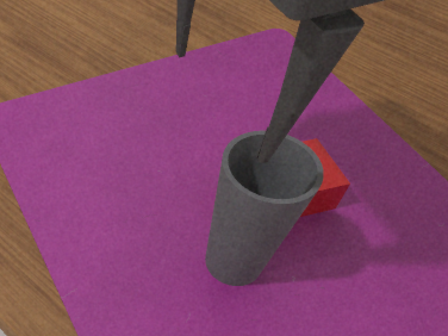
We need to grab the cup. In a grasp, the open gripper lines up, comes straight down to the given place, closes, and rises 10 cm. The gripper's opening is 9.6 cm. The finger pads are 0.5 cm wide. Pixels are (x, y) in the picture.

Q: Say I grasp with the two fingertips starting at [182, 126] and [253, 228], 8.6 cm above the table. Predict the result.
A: A finger catches its edge, and pushes it aside.
